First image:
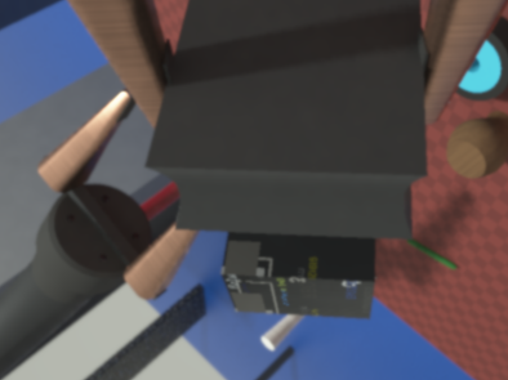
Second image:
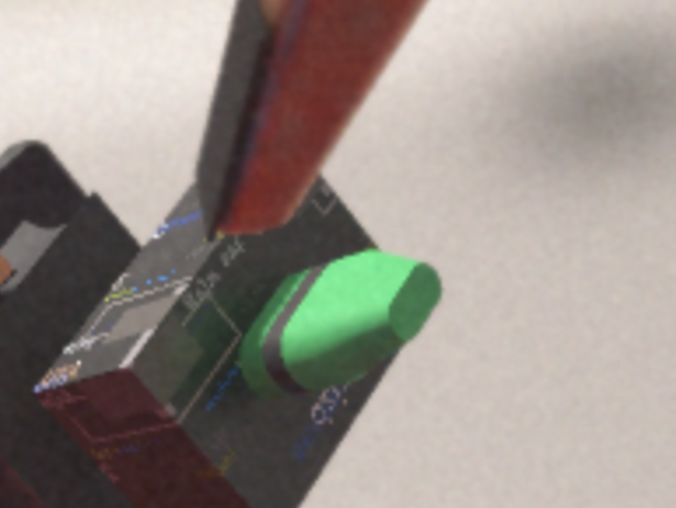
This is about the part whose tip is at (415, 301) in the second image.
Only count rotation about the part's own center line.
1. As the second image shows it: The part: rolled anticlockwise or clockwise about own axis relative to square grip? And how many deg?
7° anticlockwise
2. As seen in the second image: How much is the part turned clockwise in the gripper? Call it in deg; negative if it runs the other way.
-7
